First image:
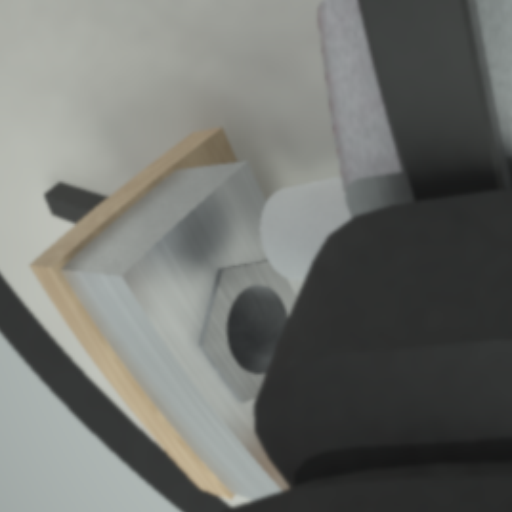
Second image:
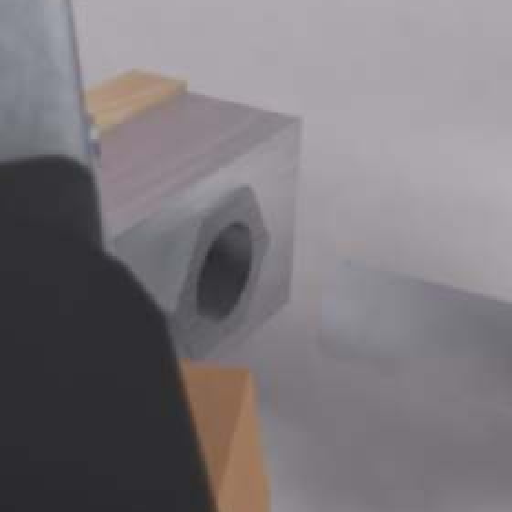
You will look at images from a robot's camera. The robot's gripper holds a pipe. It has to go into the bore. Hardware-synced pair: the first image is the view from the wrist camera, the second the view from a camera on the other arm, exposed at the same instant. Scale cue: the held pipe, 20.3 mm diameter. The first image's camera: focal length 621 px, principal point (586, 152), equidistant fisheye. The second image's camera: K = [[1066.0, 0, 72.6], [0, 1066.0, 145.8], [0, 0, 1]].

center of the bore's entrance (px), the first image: (259, 329)
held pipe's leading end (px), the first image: (294, 233)
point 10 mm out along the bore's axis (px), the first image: (289, 333)
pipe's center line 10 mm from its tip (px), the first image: (326, 229)
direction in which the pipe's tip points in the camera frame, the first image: [-0.94, 0.17, 0.30]
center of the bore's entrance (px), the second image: (225, 274)
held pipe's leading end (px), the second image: (335, 307)
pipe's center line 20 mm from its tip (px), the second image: (433, 335)
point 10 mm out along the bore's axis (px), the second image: (270, 289)
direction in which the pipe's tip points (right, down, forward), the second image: [-0.84, -0.20, 0.50]
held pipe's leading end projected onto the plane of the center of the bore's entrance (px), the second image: (270, 284)
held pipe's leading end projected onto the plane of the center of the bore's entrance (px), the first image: (248, 234)
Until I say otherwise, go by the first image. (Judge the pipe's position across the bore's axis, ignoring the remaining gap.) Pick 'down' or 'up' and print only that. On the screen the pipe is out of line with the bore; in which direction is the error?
up
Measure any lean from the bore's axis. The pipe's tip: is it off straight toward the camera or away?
Away, by 3°.
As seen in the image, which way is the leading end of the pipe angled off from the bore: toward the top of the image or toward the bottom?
bottom
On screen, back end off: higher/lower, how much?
Higher, 5°
